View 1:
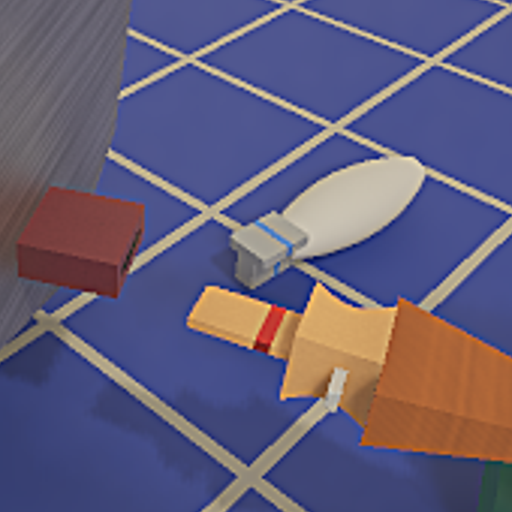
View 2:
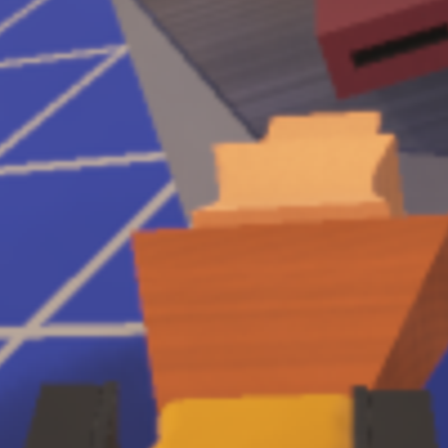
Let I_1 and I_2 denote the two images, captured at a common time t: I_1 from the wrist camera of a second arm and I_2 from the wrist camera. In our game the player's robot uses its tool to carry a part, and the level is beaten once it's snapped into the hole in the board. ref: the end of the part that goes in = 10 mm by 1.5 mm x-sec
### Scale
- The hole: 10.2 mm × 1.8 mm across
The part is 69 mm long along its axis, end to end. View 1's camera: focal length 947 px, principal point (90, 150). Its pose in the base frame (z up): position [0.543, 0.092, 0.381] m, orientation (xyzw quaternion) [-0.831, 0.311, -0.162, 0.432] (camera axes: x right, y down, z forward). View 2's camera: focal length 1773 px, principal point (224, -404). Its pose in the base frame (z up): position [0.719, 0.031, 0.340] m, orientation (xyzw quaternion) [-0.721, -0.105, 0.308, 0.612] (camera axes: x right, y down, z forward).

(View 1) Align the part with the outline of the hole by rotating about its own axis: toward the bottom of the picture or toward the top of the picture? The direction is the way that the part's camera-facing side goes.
down

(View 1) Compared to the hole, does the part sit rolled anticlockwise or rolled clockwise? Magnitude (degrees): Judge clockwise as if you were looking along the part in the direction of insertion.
clockwise, 11.2 deg

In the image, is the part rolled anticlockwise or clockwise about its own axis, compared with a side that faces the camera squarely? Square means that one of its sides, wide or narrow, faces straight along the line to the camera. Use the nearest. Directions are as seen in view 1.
anticlockwise

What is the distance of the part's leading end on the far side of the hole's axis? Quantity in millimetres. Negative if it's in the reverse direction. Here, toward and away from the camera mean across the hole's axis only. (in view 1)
-6

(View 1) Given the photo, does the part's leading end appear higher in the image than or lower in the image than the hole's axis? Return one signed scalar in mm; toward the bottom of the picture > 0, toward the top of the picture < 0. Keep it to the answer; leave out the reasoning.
6

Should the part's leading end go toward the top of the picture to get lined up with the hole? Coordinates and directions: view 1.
yes

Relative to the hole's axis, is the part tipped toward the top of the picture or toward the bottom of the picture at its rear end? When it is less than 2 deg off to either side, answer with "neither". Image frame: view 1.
down

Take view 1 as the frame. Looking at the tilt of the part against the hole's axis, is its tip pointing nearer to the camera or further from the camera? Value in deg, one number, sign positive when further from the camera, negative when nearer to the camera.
3.5

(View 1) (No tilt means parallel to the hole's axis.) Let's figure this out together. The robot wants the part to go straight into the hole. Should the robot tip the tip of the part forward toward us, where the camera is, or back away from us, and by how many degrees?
Forward toward us, 3.5 degrees.
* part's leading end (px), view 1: (197, 304)
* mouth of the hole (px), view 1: (131, 250)
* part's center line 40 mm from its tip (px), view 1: (479, 398)
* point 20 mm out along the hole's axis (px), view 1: (257, 277)
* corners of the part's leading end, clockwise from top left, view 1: (207, 285), (206, 293), (186, 325), (188, 316)
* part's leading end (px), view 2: (326, 121)
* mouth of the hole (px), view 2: (401, 45)
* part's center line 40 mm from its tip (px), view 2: (278, 369)
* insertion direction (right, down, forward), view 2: [0.04, -0.08, 1.00]
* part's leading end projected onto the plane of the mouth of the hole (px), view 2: (324, 74)
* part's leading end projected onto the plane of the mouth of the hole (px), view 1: (116, 286)

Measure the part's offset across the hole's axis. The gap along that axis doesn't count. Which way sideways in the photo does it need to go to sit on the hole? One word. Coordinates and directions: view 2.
right

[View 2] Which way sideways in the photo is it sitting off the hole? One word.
left
